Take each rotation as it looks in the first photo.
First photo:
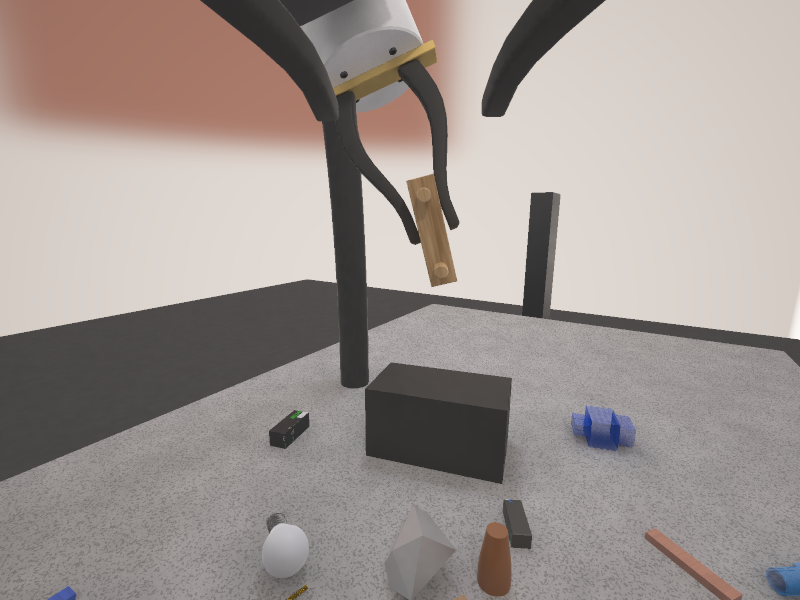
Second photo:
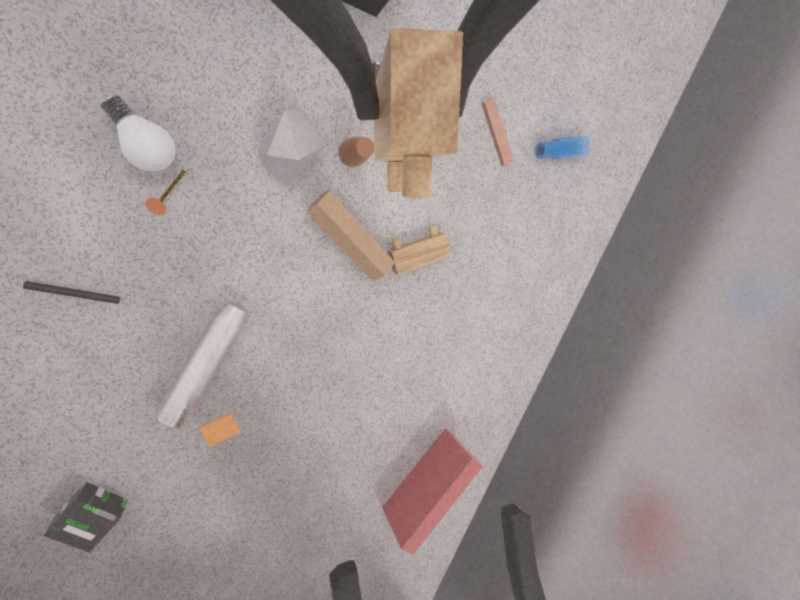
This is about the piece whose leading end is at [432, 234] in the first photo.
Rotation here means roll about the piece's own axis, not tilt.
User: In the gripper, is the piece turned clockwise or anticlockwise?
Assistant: Clockwise
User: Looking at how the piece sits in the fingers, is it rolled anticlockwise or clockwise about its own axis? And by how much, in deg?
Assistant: Clockwise, 8.5°
